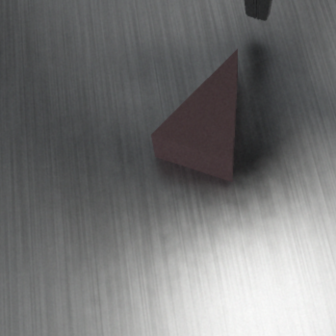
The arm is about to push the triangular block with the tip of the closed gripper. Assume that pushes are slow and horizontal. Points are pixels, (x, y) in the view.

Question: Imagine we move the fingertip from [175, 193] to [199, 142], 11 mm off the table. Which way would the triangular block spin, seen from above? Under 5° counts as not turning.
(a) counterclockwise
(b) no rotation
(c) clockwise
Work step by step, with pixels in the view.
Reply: In the view, it goes mostly up.
The center of mass is at [208, 124].
The push's line passes through the center of mass.
Pushing up, through the center of mass, slides it with almost no turn.
Answer: b
